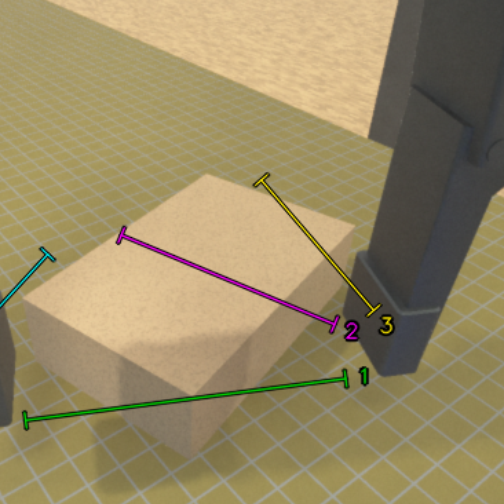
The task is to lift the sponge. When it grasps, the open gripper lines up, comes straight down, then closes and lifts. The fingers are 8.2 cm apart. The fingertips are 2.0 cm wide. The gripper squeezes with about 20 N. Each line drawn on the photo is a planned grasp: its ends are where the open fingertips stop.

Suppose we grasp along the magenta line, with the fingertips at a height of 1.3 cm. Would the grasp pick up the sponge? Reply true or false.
true
